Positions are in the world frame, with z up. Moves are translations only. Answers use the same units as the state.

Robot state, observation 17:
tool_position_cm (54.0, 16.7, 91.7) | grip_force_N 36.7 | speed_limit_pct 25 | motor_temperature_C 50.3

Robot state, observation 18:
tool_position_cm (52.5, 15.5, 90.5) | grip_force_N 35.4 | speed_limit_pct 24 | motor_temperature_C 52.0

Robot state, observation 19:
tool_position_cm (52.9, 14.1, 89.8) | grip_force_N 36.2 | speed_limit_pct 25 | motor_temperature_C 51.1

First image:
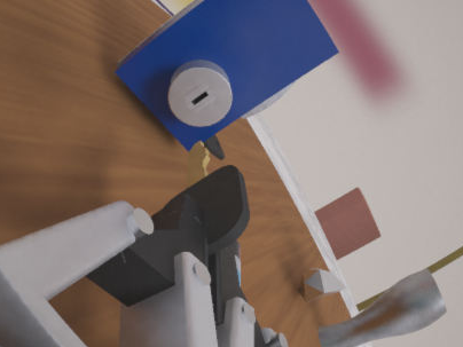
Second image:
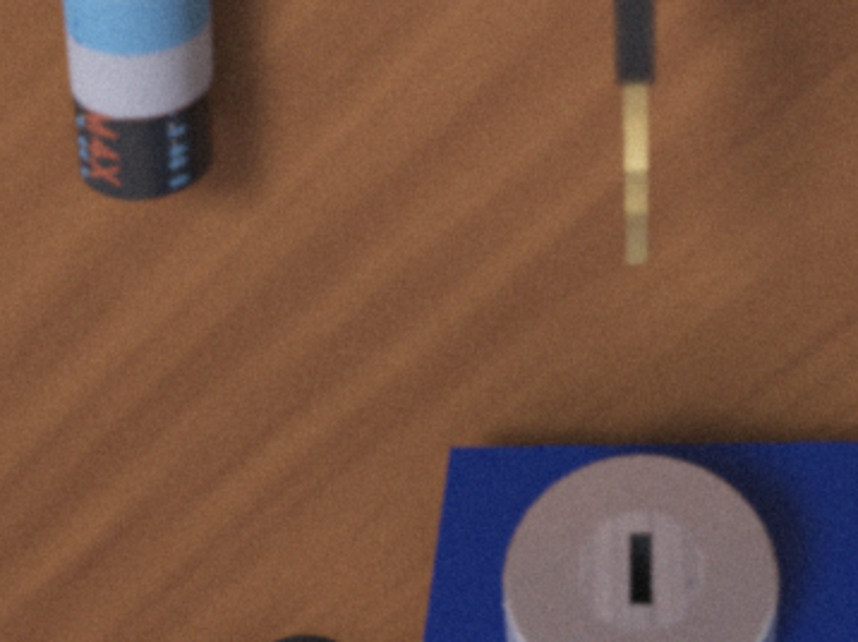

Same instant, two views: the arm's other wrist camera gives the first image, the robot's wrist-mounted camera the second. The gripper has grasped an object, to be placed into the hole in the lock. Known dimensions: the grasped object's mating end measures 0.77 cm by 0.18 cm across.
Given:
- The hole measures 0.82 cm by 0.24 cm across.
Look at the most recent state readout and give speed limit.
25%
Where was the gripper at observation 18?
(52.5, 15.5, 90.5)
